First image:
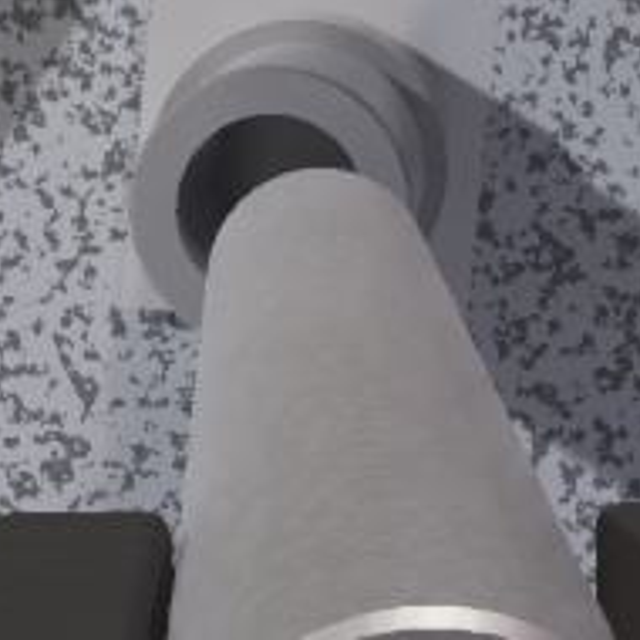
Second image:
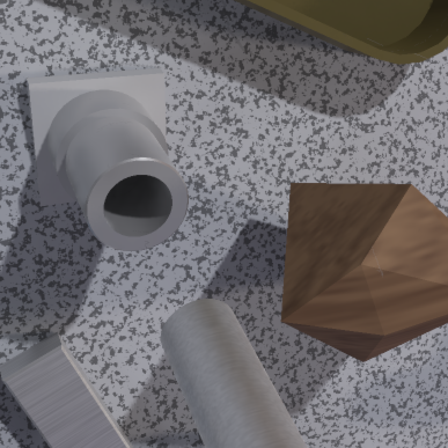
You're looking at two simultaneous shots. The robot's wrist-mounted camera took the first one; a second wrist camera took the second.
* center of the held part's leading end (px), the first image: [319, 279]
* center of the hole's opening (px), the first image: [270, 208]
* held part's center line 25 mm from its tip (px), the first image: [332, 353]
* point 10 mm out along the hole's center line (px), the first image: [257, 226]
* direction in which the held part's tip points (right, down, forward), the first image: [-0.14, 0.02, 0.99]
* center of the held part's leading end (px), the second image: [198, 330]
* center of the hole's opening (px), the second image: [138, 206]
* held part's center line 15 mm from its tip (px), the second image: [225, 385]
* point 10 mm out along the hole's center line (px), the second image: [149, 226]
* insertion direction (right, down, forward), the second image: [-0.44, -0.38, 0.81]
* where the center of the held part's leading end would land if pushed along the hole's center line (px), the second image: [147, 232]
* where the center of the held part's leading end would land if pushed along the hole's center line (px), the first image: [357, 196]

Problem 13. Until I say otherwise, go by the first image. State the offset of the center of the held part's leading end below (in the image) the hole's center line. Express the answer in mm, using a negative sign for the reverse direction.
-0.8

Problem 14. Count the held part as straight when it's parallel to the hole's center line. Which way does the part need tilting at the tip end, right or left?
Right

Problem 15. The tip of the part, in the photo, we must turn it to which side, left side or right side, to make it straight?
right

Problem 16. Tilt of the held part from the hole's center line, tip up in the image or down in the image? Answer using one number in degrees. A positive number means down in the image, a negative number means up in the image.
0
